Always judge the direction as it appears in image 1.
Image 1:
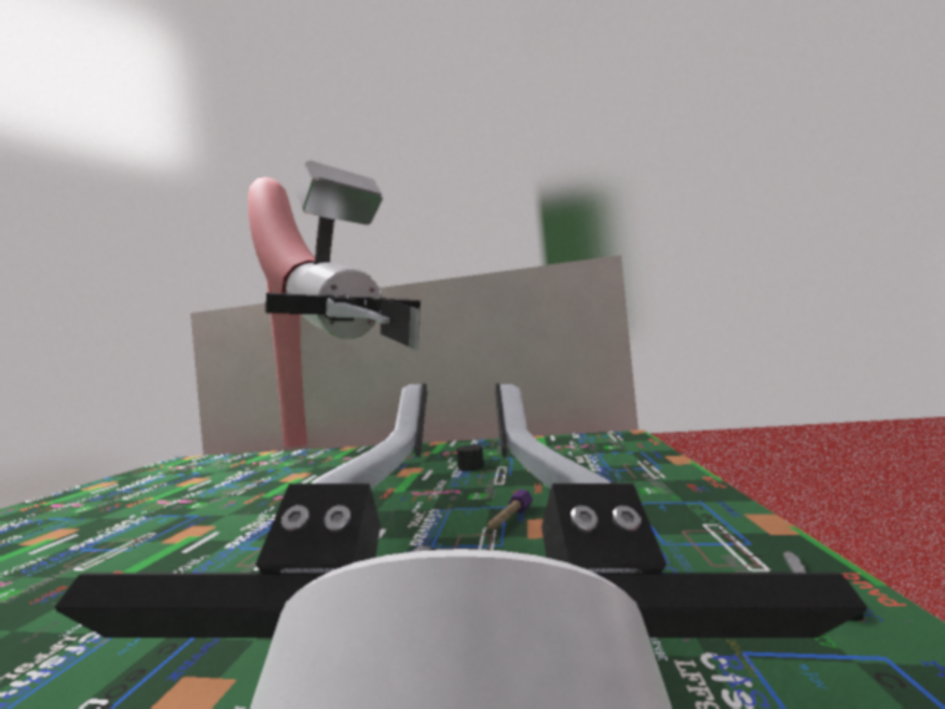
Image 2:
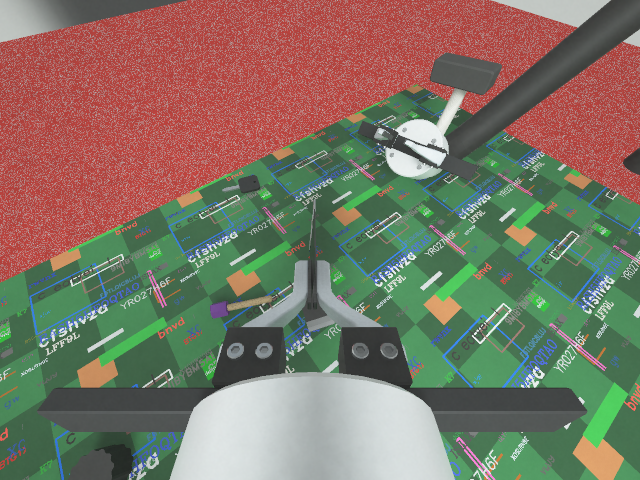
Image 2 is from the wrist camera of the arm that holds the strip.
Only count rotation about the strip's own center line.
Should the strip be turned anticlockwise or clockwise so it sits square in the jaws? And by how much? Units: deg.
Clockwise, 4.8°
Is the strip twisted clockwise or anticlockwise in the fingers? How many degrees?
Anticlockwise, 4.8°
